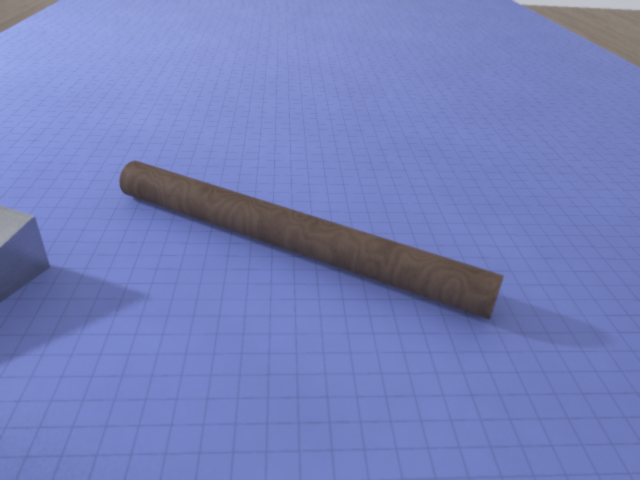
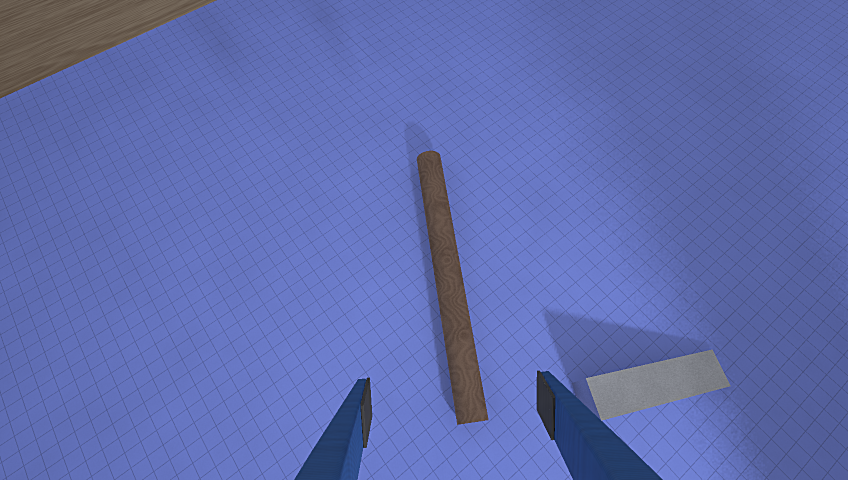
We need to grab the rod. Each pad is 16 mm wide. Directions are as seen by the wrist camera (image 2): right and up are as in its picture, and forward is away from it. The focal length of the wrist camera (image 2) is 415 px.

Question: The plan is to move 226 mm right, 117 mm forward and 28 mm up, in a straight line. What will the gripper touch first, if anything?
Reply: Nothing

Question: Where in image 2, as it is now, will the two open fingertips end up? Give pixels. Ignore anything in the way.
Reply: [741, 285] and [834, 282]

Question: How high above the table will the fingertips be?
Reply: 22 mm
